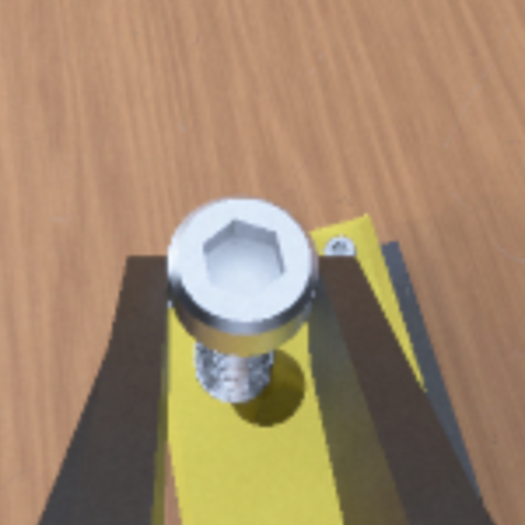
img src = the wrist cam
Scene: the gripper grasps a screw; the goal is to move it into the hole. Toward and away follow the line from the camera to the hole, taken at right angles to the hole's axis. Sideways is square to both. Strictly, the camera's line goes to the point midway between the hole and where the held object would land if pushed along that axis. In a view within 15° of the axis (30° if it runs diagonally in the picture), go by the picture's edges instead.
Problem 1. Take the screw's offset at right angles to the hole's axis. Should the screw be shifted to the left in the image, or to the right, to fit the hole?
It should be shifted to the right.
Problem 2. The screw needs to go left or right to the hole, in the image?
Right
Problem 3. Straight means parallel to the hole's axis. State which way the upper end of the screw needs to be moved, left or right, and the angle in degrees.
Left, 12 degrees
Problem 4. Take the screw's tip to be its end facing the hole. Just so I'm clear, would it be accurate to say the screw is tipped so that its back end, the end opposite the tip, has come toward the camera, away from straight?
Yes
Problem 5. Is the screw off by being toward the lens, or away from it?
Away from the lens, 1.5 mm.
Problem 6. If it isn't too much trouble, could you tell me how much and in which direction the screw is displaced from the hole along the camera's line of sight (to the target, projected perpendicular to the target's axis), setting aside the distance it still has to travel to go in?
1.5 mm away from the camera
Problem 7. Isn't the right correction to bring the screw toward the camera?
Yes
